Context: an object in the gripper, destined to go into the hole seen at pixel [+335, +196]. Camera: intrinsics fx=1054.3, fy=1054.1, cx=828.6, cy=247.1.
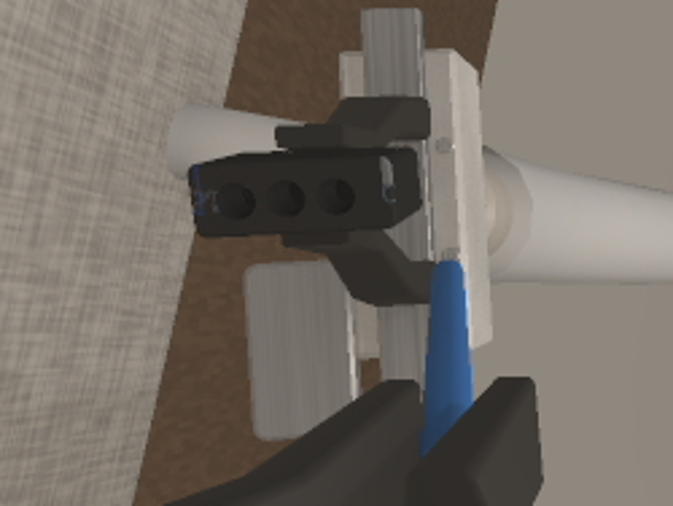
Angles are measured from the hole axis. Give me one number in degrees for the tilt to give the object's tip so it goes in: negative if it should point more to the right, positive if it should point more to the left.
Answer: -11°
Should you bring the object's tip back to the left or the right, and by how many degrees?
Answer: The right, 11°
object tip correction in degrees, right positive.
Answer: 11
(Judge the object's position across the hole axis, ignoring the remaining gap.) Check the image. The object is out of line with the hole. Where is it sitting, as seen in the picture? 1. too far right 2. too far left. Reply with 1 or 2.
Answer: 1
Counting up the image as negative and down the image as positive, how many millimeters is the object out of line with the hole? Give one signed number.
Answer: +16.3 mm
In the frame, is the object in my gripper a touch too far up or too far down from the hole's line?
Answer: down
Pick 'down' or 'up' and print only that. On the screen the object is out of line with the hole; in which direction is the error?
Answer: down
